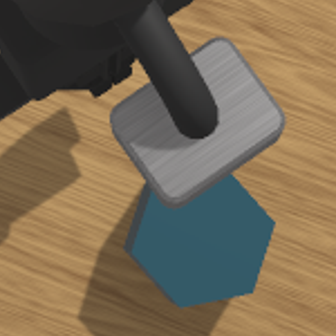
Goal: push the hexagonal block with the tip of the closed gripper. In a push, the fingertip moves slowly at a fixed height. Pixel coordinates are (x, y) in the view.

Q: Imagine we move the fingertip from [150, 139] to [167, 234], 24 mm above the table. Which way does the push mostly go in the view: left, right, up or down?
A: down

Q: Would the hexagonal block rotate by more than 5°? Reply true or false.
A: true
